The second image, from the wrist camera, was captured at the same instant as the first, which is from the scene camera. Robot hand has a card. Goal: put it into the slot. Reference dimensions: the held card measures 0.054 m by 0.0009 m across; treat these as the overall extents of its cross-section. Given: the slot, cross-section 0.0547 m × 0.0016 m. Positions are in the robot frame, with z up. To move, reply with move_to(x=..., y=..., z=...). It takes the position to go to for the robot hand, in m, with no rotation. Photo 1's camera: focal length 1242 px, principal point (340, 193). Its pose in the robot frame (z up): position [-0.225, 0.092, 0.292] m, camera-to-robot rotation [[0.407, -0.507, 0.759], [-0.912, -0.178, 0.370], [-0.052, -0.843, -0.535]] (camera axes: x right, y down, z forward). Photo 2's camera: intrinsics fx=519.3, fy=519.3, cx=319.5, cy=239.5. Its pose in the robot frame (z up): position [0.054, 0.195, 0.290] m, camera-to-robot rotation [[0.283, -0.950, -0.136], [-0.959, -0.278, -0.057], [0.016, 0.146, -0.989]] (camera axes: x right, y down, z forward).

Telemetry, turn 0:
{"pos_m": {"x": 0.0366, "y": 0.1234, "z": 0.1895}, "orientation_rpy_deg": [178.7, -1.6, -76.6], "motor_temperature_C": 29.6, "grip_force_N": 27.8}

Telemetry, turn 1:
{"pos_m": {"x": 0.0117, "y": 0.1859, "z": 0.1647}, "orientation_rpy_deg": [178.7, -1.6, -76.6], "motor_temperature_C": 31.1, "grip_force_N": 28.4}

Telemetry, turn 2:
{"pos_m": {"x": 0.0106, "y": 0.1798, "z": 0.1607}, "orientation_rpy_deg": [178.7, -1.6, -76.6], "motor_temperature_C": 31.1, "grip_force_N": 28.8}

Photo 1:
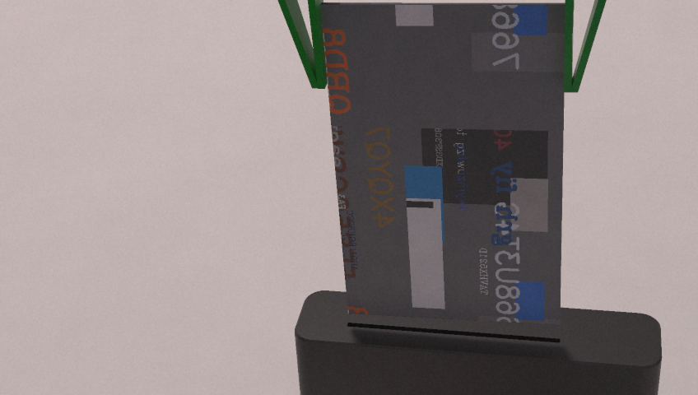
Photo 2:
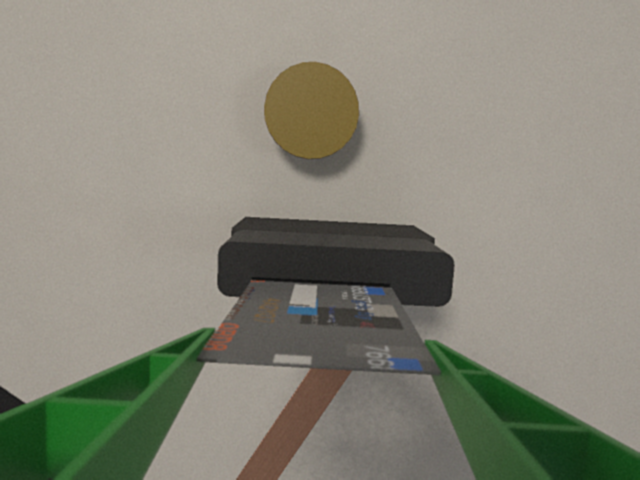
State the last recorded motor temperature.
31.1 C

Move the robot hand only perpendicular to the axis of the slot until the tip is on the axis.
move_to(x=0.0107, y=0.1800, z=0.1607)
